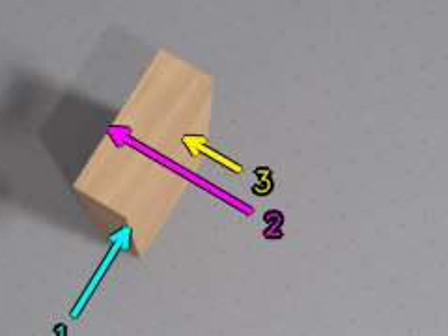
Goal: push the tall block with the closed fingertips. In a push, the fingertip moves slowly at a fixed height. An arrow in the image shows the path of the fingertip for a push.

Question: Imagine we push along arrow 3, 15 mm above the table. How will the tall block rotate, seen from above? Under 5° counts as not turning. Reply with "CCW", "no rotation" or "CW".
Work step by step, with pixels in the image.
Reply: The push goes from [239, 169] to [186, 139].
In the image, it goes mostly left.
The center of mass is at [149, 167]. Projected to the push's height, it's at [152, 184].
The push's line passes above the center of mass.
Pushing left, above the center of mass, turns it counterclockwise.
Answer: CCW
